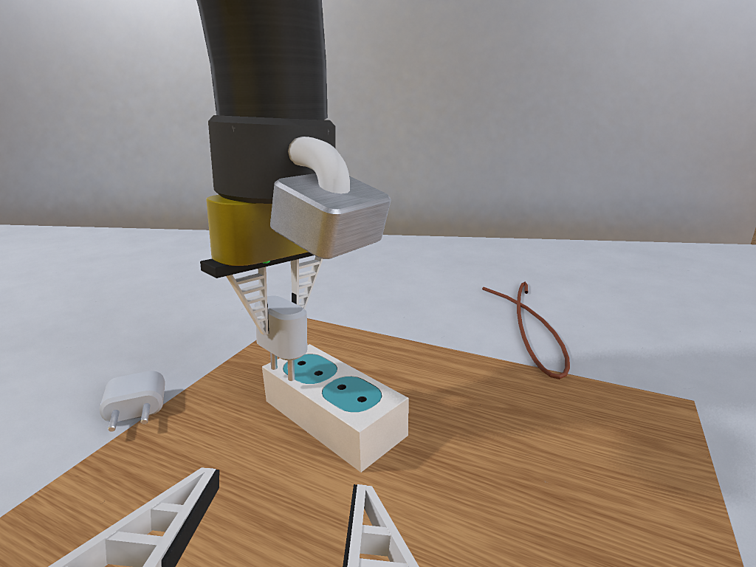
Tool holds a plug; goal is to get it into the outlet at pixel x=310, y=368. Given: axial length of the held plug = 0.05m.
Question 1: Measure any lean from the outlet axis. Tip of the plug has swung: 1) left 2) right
1
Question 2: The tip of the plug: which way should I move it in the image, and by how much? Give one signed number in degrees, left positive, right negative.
-4°
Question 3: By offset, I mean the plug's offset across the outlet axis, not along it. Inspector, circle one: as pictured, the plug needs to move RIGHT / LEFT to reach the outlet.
Right
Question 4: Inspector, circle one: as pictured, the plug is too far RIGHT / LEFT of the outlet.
Left
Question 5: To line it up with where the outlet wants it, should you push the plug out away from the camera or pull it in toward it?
Push out
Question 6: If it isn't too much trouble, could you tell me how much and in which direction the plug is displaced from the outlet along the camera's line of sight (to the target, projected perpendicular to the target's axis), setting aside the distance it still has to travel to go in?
13.4 mm toward the camera
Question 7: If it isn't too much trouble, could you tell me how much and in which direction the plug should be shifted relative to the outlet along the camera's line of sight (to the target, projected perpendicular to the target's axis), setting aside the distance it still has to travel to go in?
13.4 mm away from the camera
